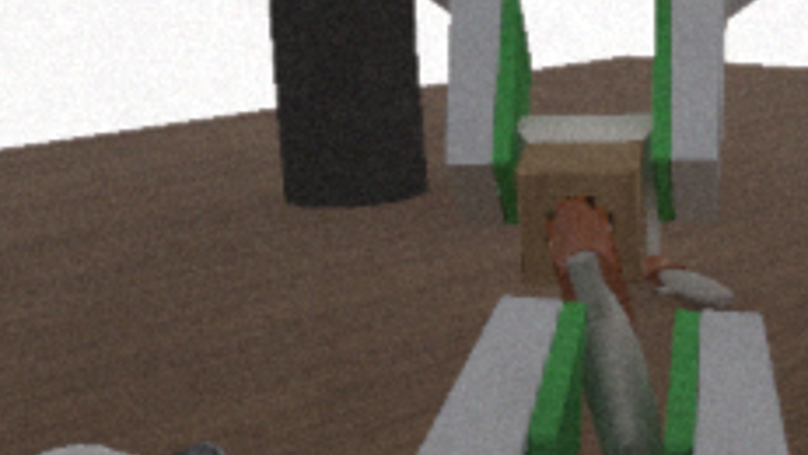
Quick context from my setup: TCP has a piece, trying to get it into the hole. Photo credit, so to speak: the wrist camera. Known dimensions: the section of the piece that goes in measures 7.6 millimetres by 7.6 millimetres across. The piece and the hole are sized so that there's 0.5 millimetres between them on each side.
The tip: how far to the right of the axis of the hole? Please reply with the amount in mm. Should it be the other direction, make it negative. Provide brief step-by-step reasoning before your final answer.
Tip at [578, 225], hole at [580, 228]
Gap along the axis ≈ 2.5 mm
Pushed straight in, it lands at [579, 218]
Its miss has a component of 2.9 px left
Scale that way ≈ 7.82 px/mm
Offset = 2.9 / 7.82 = 0.4 mm
=> -0.4
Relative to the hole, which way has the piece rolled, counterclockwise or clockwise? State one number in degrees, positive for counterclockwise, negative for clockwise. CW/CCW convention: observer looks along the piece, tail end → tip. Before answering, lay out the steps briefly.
Across its tip, its midline runs from [549, 233] to [607, 217]
Matched to the hole, that would run from [547, 227] to [607, 222]
So it's rolled about 12° counterclockwise
=> 12
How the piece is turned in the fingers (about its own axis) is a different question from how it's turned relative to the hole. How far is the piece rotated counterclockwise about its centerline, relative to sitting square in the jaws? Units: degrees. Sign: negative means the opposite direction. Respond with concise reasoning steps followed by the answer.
Across its tip, its midline runs from [549, 233] to [607, 217]
Square in the fingers, that would run from [547, 224] to [607, 225]
So it's rolled about 18° counterclockwise
=> 18
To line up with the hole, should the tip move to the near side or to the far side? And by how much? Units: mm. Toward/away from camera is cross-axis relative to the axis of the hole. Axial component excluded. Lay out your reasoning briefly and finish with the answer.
Tip at [578, 225], hole at [580, 228]
Gap along the axis ≈ 2.5 mm
Pushed straight in, it lands at [579, 218]
Its miss has a component of 9.5 px to the near side
Scale that way ≈ 7.34 px/mm
Offset = 9.5 / 7.34 = 1.3 mm
=> far side, 1.3 mm
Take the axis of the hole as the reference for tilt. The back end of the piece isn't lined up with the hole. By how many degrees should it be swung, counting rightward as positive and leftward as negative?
-9°
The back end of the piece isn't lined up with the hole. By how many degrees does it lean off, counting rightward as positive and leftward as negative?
+9°
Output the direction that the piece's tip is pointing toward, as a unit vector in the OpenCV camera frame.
[-0.20, -0.32, 0.93]
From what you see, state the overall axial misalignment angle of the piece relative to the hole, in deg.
9°
